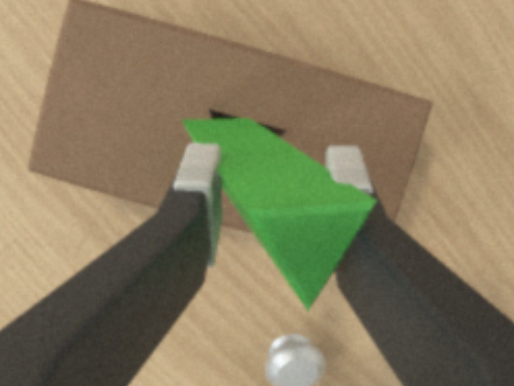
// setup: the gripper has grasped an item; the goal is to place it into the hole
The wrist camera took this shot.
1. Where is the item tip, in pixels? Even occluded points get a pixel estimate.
[215, 138]
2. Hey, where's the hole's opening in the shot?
[241, 142]
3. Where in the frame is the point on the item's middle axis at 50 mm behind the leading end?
[255, 182]
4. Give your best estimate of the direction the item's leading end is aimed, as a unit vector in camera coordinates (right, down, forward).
[-0.24, -0.12, 0.96]
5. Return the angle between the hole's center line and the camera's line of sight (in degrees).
10 deg
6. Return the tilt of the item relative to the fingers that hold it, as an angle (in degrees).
21 deg
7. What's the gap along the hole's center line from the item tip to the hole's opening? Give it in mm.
Can't tell exactly from nearly end-on: probably 0 to 11 mm. A look from the side would help.
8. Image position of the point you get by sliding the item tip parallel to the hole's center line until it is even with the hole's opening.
[214, 136]
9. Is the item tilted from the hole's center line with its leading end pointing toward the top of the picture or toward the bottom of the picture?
Up
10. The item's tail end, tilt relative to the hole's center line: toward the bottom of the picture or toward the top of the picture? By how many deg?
Down, 2 deg
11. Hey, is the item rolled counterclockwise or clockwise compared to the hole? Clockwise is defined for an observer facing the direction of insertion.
Counterclockwise
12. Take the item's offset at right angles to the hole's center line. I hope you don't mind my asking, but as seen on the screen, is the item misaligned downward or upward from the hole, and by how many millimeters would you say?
Upward, 2.0 mm
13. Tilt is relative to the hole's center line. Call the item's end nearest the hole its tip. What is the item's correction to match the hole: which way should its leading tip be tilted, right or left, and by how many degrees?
Right, 9 degrees
